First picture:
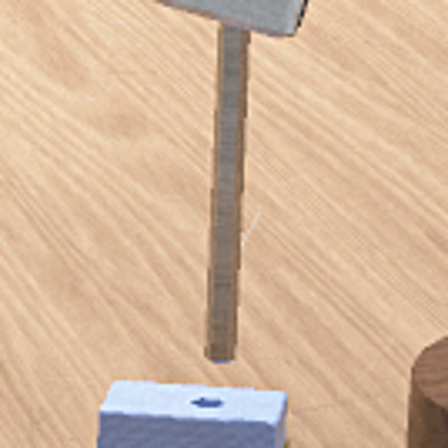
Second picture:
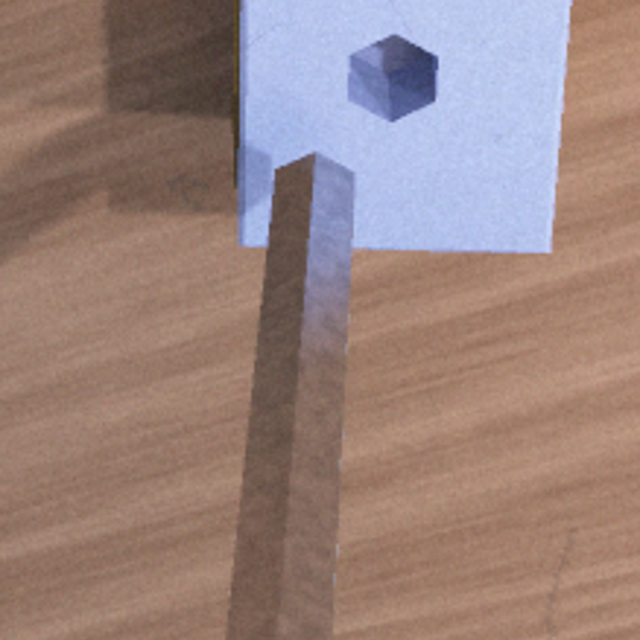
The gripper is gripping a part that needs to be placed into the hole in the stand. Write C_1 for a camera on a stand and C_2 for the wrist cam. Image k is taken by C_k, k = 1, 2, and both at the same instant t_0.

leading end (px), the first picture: [220, 359]
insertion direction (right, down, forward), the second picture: [0.04, -0.47, 0.88]
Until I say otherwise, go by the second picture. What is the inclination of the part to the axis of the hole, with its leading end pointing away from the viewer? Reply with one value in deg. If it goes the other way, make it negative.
-1
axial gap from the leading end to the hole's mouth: 8 mm
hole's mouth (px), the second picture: [392, 78]
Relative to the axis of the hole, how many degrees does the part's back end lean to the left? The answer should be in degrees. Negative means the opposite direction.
+2
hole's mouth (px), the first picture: [207, 402]
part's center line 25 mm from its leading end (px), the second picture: [290, 505]
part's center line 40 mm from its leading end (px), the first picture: [231, 100]
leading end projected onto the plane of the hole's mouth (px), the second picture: [315, 110]
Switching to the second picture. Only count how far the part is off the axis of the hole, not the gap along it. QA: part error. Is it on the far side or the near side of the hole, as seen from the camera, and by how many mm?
Far side, 2 mm
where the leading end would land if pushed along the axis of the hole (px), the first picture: [218, 411]
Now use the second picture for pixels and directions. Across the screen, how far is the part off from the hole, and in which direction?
4 mm to the left
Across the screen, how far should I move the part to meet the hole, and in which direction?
4 mm to the right
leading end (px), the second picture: [315, 187]
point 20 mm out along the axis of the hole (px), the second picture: [404, 284]
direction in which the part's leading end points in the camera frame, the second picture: [0.08, -0.49, 0.87]
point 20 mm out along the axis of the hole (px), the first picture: [210, 274]
